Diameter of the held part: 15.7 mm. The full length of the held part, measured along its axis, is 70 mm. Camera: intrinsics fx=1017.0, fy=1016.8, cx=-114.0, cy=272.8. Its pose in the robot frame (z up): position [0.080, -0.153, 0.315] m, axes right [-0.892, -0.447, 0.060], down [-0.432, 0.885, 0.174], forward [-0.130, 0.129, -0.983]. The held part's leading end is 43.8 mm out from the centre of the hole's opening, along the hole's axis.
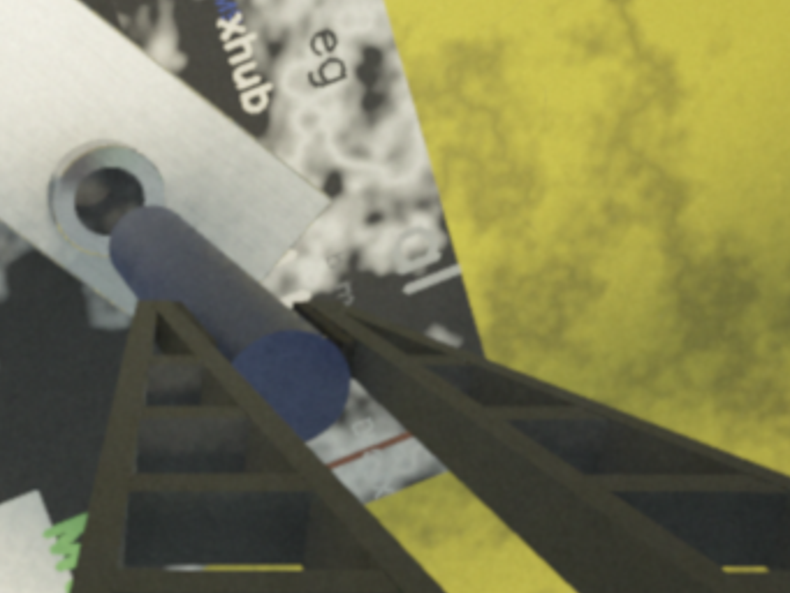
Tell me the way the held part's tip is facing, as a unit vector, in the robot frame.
[-0.01, -0.13, -0.99]

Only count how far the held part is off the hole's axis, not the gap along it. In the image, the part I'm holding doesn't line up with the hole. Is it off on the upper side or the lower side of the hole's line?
upper

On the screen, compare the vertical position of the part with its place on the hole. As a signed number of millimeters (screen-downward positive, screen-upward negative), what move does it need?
+0.8 mm

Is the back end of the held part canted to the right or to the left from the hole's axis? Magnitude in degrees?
Right, 1°

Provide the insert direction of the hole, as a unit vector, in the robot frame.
[-0.02, -0.13, -0.99]

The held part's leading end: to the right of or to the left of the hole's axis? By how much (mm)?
Left, 0.9 mm
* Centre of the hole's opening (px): [109, 201]
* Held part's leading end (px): [149, 245]
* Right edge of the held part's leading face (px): [191, 245]
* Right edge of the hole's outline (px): [145, 201]
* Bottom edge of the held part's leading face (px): [146, 285]
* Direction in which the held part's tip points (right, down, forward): [0.01, -0.28, 0.96]
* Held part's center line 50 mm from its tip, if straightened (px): [231, 334]
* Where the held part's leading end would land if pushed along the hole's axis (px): [106, 198]
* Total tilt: 1°
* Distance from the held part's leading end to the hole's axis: 1.2 mm
